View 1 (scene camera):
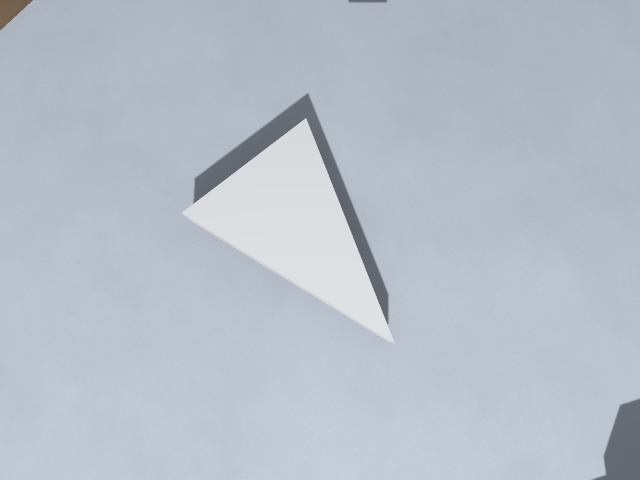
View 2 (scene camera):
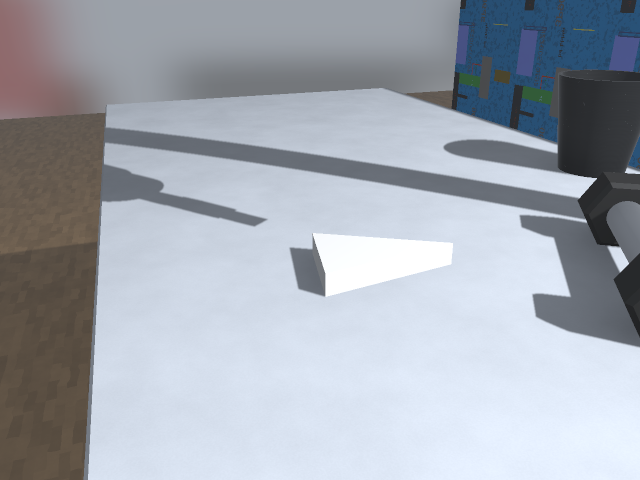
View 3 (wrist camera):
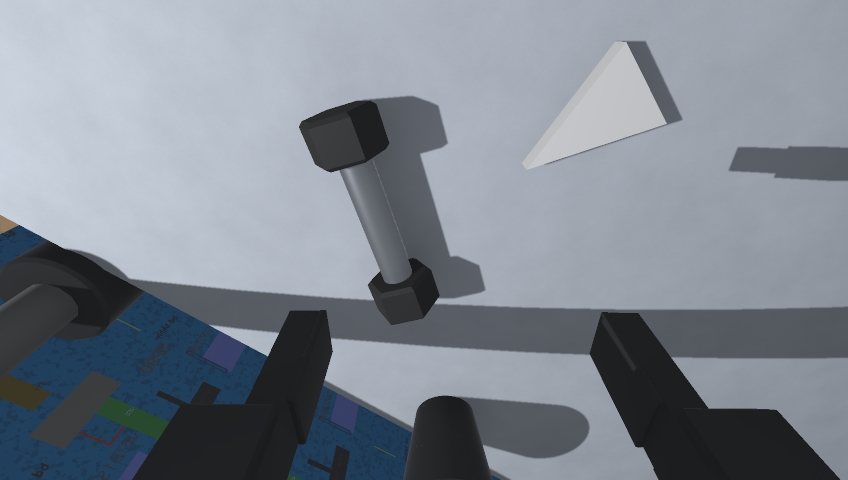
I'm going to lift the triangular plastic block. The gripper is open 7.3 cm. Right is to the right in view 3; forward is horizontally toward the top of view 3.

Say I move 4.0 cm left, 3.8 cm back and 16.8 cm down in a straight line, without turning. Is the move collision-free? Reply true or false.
true
